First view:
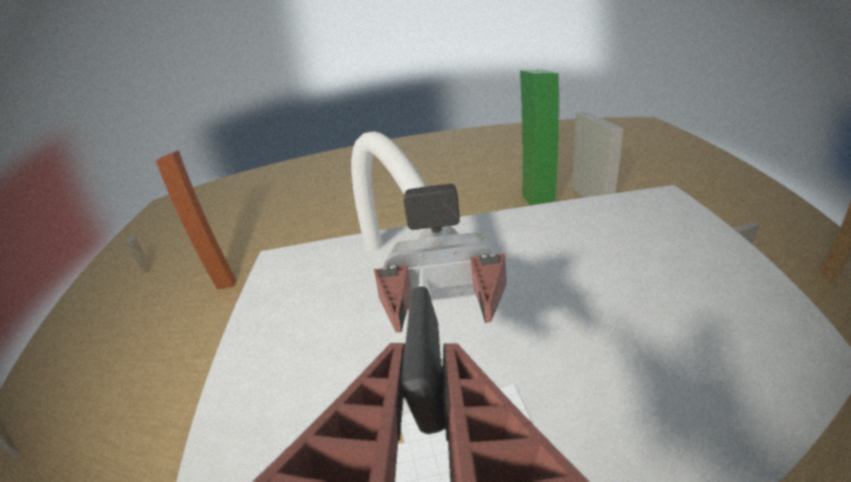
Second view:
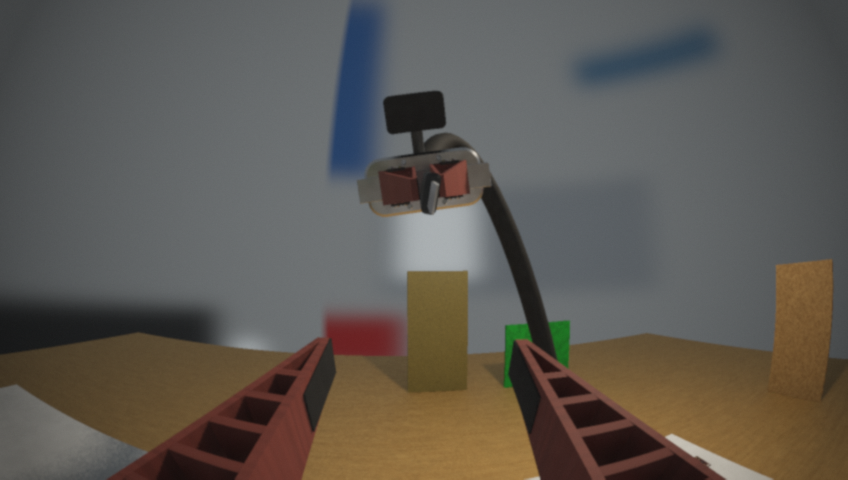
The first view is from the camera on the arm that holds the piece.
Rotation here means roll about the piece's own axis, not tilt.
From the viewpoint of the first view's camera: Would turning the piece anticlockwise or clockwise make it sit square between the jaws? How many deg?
16.7° clockwise
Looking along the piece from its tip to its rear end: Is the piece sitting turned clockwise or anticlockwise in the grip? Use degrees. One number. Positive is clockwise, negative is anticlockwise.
16.7
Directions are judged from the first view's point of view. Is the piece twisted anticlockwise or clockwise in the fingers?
anticlockwise
